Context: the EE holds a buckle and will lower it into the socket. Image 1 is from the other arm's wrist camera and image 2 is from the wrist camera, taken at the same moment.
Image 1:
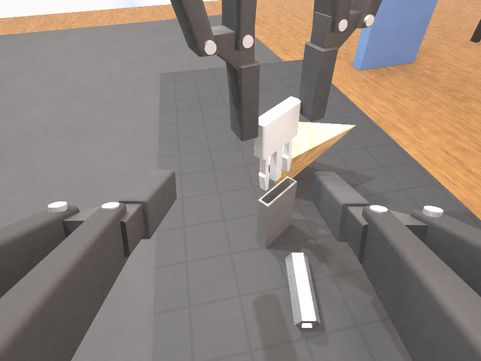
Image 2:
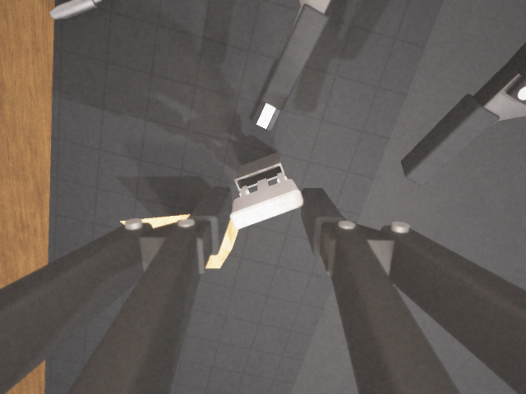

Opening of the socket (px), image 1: (278,190)
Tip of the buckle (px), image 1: (275,178)
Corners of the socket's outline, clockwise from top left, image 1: (260,199), (287,177), (294,181), (267,204)
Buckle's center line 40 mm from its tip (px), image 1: (277,125)
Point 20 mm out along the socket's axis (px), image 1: (280,167)
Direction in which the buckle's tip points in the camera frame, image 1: [0.06, 0.71, 0.70]
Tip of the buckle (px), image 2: (263,183)
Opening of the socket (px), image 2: (259,177)
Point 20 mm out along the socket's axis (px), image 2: (258,185)
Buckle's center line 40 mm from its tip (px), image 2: (265,203)
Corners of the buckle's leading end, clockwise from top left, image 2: (242,186), (281,172), (284,179), (244,194)
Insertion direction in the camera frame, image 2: [0.02, -0.30, 0.95]
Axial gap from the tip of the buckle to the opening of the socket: 11 mm
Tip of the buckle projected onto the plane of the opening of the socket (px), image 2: (263,179)
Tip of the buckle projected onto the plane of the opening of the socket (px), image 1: (274,190)

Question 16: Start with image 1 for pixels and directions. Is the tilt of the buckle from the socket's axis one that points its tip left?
No

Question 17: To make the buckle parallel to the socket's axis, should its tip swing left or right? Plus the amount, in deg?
Left, 1.7°

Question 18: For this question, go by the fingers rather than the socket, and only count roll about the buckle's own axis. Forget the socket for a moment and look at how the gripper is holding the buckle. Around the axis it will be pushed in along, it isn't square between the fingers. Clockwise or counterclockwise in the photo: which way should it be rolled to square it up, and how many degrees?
clockwise, 20.9 degrees

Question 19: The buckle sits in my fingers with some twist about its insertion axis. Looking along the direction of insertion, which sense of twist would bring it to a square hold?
Clockwise

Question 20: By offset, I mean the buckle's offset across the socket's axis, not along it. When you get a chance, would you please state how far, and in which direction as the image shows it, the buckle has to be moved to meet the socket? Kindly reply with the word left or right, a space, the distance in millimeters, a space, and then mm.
right 3 mm

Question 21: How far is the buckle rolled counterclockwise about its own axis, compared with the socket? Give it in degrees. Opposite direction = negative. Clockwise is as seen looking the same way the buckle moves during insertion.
-0.1

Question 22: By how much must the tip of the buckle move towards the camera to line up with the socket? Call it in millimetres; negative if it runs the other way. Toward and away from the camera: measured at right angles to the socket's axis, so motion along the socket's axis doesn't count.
-1

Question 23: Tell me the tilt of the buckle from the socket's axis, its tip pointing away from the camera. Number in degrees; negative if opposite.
2.4
